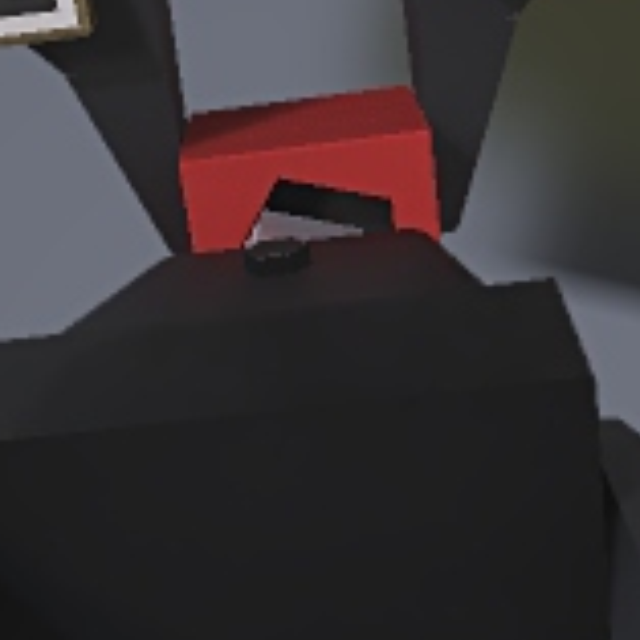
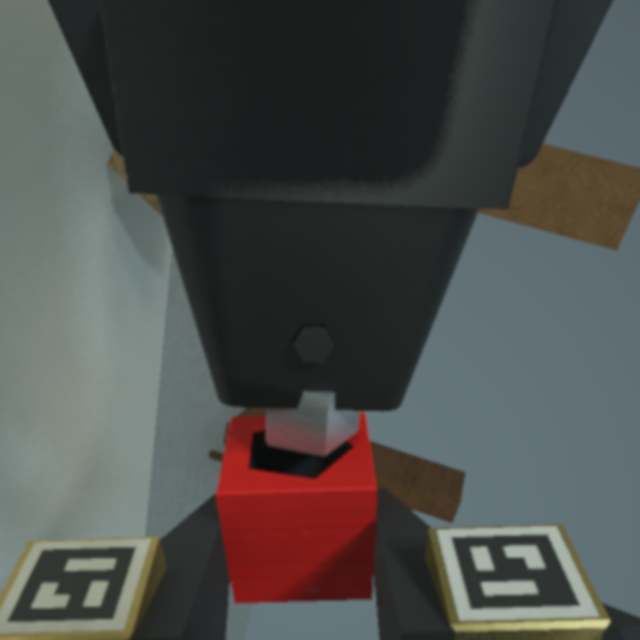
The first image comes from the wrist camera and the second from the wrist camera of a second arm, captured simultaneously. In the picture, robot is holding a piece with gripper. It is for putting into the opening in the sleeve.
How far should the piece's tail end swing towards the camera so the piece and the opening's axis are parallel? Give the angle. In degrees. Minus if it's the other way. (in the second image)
0
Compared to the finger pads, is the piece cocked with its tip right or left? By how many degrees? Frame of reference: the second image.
Left, 2 degrees
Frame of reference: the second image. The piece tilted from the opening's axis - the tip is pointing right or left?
Left
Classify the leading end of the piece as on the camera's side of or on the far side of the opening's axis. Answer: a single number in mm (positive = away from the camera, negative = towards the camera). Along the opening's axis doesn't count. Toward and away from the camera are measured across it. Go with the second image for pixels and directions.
0.6
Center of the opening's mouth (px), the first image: (320, 264)
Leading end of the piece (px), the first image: (302, 282)
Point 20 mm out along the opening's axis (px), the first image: (328, 332)
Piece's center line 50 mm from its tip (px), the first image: (262, 524)
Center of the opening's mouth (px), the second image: (297, 448)
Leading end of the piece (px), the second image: (308, 431)
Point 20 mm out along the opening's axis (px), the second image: (289, 328)
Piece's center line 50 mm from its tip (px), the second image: (325, 31)
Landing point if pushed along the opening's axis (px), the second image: (308, 445)
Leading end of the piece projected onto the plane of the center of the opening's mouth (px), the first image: (301, 274)
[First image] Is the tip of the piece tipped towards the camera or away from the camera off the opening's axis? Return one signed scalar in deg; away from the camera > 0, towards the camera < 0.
-1
